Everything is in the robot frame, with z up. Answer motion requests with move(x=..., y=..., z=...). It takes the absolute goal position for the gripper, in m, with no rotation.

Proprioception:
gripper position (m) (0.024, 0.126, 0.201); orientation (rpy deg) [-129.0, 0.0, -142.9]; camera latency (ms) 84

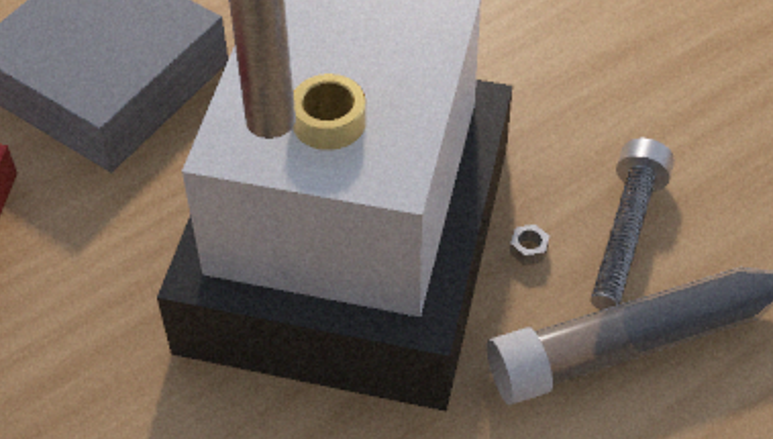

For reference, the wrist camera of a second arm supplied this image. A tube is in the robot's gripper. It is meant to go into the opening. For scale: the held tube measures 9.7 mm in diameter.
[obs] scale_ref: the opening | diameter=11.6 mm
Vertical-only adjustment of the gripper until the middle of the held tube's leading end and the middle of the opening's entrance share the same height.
move(x=0.024, y=0.126, z=0.165)
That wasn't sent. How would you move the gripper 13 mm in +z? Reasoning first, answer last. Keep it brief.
Now at (0.024, 0.126, 0.201)
Move by (0.000, 0.000, 0.013)
x: 0.024 + 0.000 = 0.024
y: 0.126 + 0.000 = 0.126
z: 0.201 + 0.013 = 0.214
=> move(x=0.024, y=0.126, z=0.214)
